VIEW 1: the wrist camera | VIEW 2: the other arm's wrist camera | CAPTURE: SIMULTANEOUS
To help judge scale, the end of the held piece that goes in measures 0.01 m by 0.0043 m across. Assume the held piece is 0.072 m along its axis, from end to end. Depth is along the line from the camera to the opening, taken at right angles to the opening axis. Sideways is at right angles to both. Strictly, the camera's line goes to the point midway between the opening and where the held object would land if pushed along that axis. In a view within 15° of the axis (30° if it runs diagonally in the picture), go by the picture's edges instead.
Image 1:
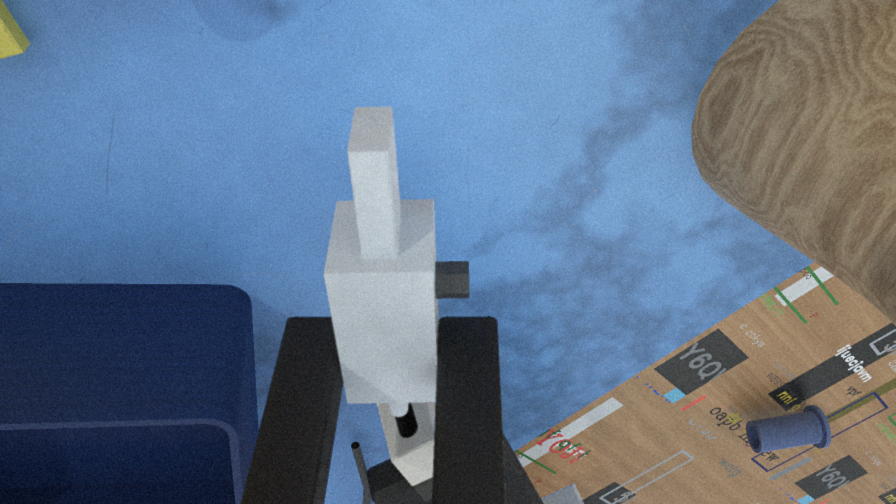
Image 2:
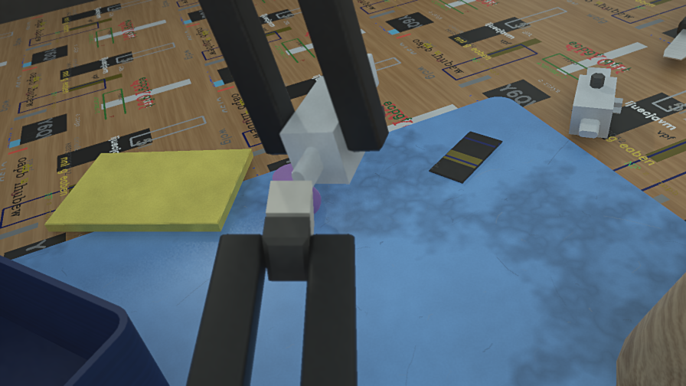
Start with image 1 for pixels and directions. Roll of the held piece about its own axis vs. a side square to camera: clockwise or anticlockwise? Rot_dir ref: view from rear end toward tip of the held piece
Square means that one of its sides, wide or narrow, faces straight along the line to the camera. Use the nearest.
clockwise

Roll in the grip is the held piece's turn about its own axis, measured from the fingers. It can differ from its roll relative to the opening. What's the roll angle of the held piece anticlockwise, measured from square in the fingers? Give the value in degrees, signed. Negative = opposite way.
+1

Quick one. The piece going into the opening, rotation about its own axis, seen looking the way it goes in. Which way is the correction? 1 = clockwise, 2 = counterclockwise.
2

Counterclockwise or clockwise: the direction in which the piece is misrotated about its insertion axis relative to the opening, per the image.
clockwise

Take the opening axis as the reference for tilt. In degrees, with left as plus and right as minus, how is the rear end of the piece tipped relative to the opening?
-18°

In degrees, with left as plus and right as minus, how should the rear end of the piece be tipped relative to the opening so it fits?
+18°
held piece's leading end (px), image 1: x=399, y=399
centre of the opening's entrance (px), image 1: x=405, y=418
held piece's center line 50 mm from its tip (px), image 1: x=381, y=231
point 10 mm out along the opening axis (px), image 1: x=389, y=397
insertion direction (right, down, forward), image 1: [0.33, 0.65, 0.68]
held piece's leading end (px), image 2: x=300, y=183
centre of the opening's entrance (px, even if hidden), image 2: x=293, y=202
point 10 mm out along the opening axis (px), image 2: x=295, y=180
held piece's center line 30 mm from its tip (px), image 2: x=332, y=128
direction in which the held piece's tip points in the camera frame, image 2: [-0.32, 0.64, -0.69]
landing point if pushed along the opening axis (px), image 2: x=298, y=201
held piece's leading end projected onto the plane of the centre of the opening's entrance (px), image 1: x=412, y=416
